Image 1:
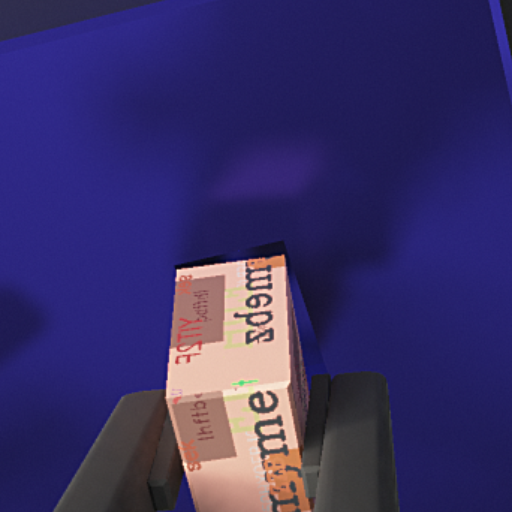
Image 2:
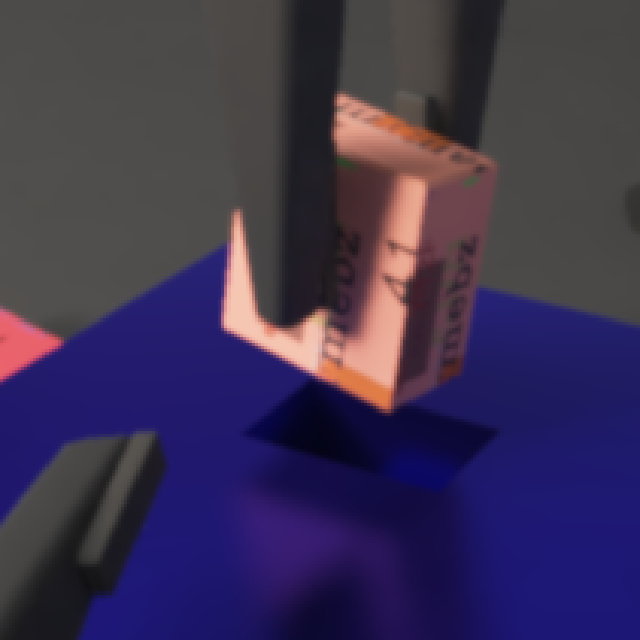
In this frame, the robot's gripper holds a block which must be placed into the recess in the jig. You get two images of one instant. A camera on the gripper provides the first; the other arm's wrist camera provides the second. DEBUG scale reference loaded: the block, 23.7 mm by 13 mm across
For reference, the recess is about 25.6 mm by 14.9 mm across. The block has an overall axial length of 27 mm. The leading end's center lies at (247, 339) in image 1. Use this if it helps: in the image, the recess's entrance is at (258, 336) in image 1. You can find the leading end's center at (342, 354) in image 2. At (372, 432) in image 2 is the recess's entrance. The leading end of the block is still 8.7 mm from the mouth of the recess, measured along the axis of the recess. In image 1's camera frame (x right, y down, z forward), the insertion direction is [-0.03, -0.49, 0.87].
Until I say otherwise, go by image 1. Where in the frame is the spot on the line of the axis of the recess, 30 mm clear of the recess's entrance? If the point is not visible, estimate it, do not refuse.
(229, 463)
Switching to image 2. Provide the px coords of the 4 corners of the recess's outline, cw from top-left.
(239, 434), (311, 378), (501, 430), (439, 492)
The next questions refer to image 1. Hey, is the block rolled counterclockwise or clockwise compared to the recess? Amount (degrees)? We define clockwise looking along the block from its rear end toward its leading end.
8.5° clockwise
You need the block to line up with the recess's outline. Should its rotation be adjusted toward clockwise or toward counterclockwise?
It should be adjusted toward counterclockwise.
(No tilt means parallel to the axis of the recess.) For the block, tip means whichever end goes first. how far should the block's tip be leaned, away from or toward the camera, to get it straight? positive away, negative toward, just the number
+4.0°
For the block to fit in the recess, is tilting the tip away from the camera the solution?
Yes
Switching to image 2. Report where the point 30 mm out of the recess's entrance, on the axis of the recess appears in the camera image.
(367, 190)
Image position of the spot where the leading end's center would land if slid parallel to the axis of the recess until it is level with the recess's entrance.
(344, 419)
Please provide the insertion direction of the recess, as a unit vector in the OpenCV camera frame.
[-0.07, 0.88, 0.48]
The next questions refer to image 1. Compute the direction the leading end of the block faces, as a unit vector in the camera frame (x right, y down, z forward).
[-0.14, -0.57, 0.81]
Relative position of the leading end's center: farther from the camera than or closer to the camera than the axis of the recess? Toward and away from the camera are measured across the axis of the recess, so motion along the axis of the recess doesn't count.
Closer
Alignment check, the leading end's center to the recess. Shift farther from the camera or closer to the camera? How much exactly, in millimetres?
4 mm farther
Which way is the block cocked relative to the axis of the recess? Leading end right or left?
Left
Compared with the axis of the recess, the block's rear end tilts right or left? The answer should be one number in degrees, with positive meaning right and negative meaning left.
7.7
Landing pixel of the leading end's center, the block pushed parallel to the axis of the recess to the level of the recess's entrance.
(255, 308)
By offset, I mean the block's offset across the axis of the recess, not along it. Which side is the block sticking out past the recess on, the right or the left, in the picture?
left
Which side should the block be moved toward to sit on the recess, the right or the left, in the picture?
right
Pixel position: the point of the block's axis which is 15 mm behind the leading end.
(247, 412)
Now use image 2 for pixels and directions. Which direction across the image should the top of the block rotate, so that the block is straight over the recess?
Left
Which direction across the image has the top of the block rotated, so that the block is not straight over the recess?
Right
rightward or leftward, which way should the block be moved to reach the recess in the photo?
rightward
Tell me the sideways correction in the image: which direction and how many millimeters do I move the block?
Right, 3 mm
